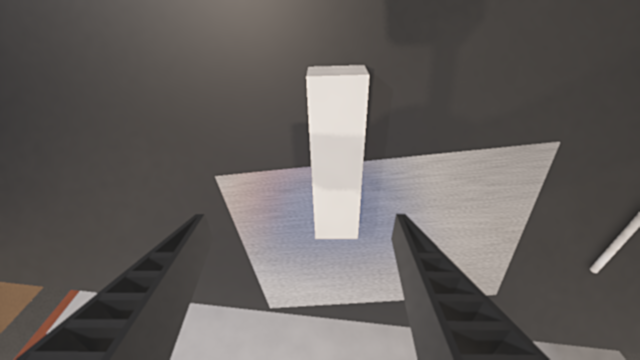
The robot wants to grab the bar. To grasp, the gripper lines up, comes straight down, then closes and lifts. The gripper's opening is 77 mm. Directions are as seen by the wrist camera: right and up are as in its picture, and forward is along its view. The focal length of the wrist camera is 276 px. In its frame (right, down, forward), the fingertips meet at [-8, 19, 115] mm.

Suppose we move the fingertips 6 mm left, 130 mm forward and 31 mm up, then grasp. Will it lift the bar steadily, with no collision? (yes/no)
no
